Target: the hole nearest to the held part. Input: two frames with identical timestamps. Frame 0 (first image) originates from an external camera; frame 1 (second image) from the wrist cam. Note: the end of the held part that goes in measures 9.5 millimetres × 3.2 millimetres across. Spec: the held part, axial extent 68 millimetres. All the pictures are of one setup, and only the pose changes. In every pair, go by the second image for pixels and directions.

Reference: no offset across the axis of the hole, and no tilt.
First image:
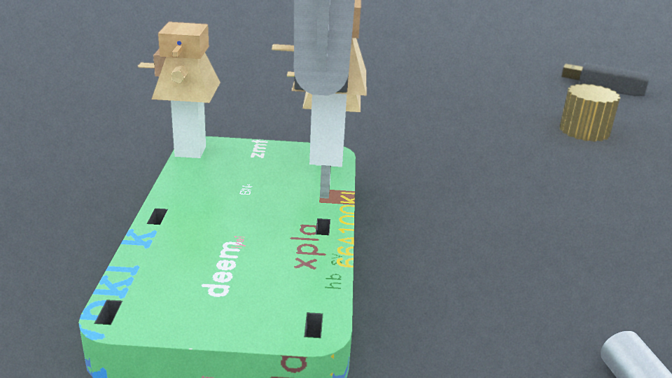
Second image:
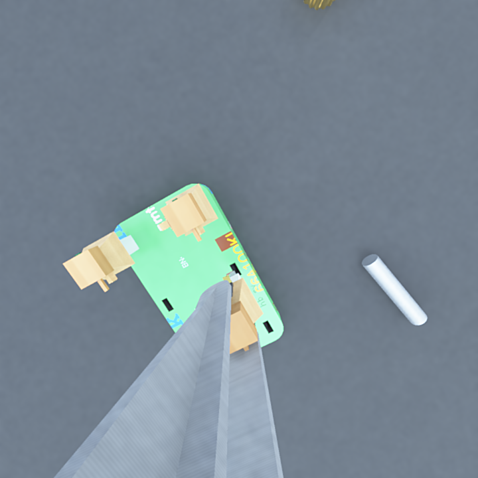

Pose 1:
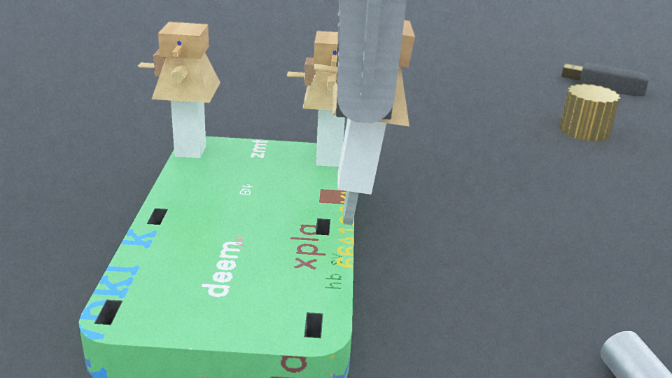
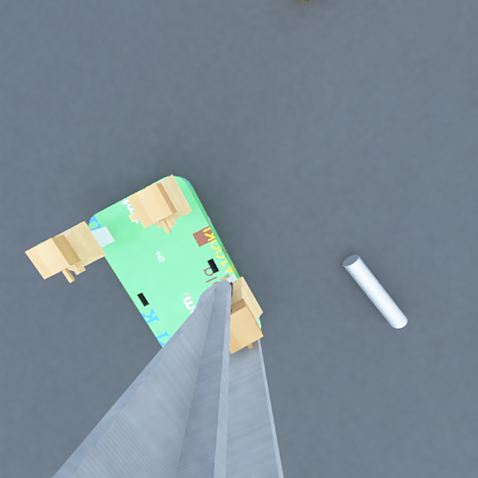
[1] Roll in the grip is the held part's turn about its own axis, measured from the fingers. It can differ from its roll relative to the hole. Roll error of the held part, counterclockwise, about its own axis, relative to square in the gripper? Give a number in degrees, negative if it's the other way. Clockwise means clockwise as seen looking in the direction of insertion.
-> 0

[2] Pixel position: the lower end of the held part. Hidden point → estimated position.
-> [229, 279]

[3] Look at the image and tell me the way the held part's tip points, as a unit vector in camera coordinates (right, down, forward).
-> [-0.10, -0.17, 0.98]

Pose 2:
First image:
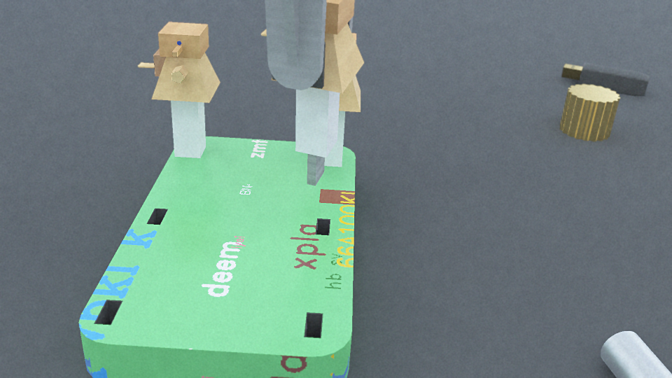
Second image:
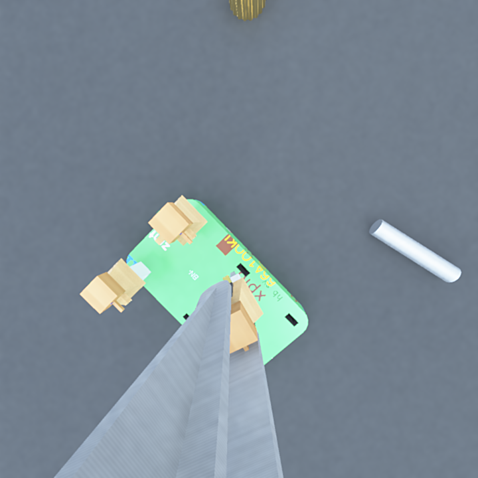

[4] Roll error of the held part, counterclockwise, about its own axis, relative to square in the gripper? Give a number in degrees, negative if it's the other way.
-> 0

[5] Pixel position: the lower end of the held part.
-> [235, 277]

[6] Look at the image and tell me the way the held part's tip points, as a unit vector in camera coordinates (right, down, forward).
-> [0.00, -0.21, 0.98]

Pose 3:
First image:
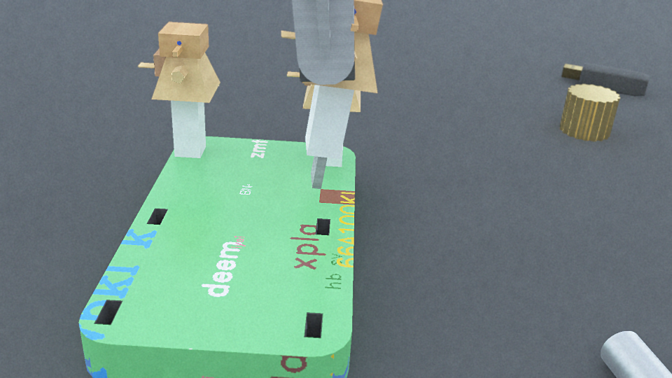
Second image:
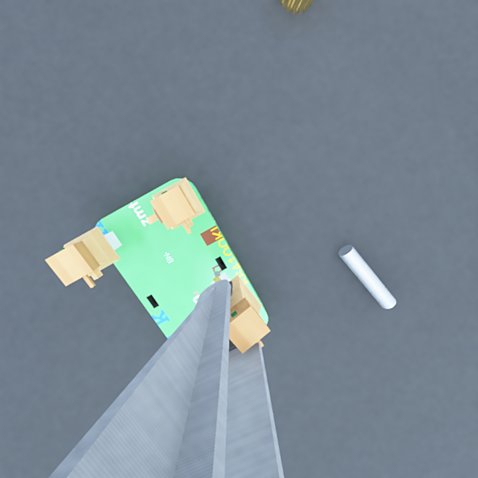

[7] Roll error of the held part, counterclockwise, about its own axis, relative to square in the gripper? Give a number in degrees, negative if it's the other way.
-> 8

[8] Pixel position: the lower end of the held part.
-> [219, 276]

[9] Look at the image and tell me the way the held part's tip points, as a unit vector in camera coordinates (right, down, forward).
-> [-0.25, -0.21, 0.95]

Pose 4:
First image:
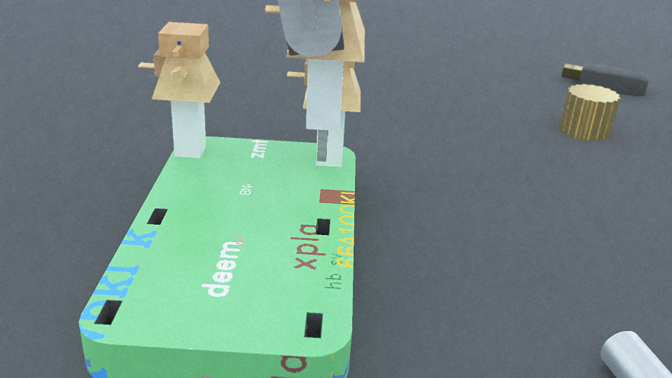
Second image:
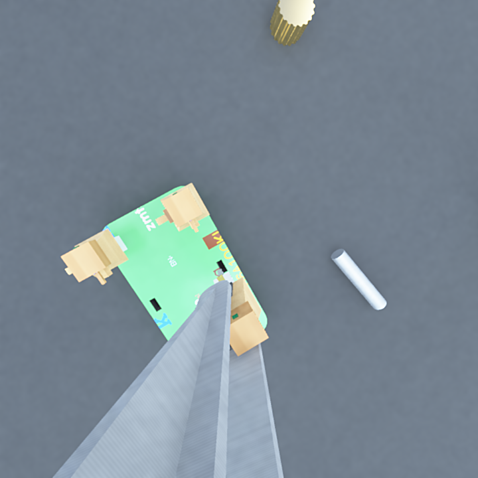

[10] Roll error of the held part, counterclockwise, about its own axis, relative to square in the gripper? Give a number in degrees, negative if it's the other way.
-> 0

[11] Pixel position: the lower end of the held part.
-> [222, 275]

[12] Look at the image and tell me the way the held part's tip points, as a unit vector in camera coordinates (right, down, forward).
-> [-0.22, -0.25, 0.94]
